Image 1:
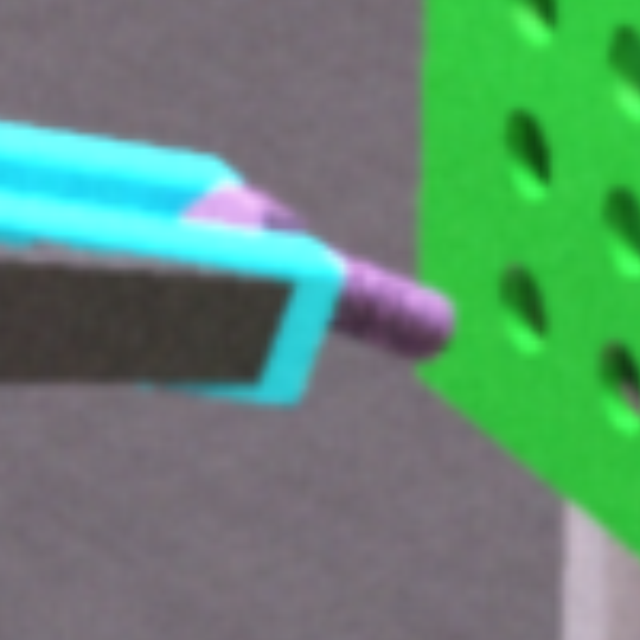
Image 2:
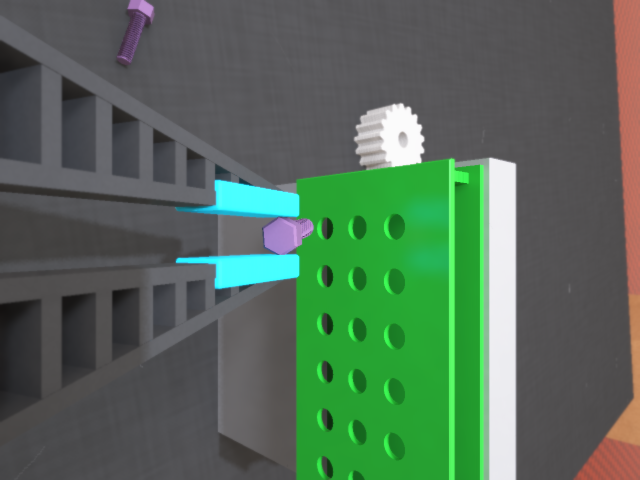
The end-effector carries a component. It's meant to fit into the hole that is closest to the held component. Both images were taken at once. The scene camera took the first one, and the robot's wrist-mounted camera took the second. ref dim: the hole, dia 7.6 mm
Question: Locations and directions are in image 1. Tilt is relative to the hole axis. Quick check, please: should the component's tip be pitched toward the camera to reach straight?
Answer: Yes
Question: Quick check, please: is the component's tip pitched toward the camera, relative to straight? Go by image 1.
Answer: No
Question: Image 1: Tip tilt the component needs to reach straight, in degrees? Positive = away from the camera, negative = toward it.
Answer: -25°
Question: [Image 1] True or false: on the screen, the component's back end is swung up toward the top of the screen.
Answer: True
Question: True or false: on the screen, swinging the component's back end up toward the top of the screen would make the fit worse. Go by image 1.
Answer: True
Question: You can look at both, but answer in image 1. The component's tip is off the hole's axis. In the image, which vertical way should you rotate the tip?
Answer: Up
